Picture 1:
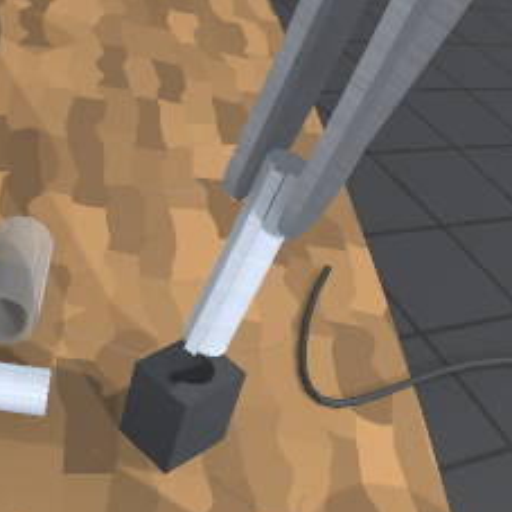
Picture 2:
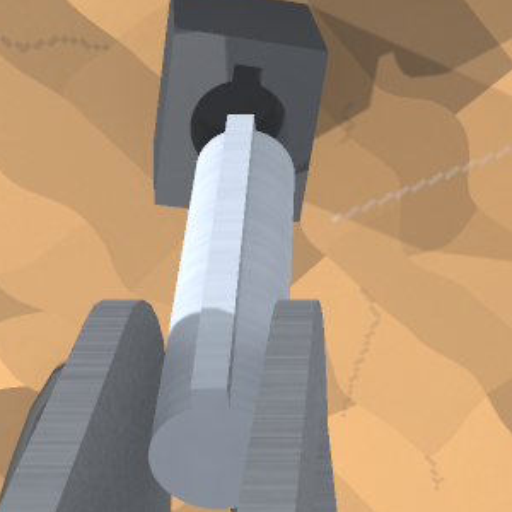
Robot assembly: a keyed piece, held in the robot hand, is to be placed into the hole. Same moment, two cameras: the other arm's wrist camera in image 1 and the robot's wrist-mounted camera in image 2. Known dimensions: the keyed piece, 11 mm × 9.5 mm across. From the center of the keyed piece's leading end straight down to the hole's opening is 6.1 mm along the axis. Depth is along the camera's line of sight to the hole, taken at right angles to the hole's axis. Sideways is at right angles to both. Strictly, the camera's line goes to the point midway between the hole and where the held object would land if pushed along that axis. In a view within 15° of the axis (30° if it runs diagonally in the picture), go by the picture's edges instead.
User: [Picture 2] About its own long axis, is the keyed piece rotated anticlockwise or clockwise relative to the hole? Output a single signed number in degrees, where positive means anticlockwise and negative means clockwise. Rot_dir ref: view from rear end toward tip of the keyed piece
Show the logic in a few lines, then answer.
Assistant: Across its tip, its midline runs from [196, 175] to [294, 173]
Matched to the hole, that would run from [196, 165] to [293, 182]
So it's rolled about 12° anticlockwise
Final answer: 12
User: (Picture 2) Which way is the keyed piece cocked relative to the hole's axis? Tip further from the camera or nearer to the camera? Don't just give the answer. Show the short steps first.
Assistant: If it were straight, the keyed piece would be seen about 20° from end-on
It's seen about 28° from end-on
Its rear end leans 28 - 20 = 8° further from the camera, so its tip points nearer to the camera
Final answer: Nearer
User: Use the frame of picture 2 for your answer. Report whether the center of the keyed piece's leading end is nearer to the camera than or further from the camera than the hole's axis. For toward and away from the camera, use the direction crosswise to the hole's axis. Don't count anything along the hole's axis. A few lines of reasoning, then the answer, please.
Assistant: Picture 2: tip at [245, 174], hole at [239, 129]
Picture 1: tip at [204, 339], hole at [191, 367]
Let g be the gap along the axis, d the offset away from picture 2's camera, and s the offset to the right in picture 2
s ≈ -0.3 mm
In picture 2 it looks 4.2 mm out along the axis: 0.31 g + 0.95 d = 4.2
In picture 1 it looks 6.1 mm out along the axis: 0.75 g + 0.63 d + 0.19 s = 6.1
Solving: g = 6.2 mm, d = 2.4 mm
Final answer: Further
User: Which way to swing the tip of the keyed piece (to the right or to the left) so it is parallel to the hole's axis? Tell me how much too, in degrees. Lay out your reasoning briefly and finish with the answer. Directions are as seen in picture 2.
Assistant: Tip at [245, 174]
30 mm back along its center line: [227, 354]
If it were straight, that would be at [269, 307]
The difference has a component of 51.1 px to the left
At about 12.99 px/mm, that's 51.1 / 12.99 = 3.9 mm
Its rear end leans asin(3.9 / 30) = 7° that way, so its tip points to the right
Final answer: 7° left
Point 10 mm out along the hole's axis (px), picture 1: [202, 330]
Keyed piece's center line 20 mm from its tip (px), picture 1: [243, 262]
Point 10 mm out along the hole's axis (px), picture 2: [246, 163]
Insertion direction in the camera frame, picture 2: [-0.17, -0.48, 0.86]
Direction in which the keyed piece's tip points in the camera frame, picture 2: [-0.05, -0.60, 0.80]
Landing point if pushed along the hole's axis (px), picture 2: [241, 153]
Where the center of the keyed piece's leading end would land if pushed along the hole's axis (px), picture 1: [198, 361]
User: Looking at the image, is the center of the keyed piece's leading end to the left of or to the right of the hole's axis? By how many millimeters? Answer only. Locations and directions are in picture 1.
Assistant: 0.9 mm right
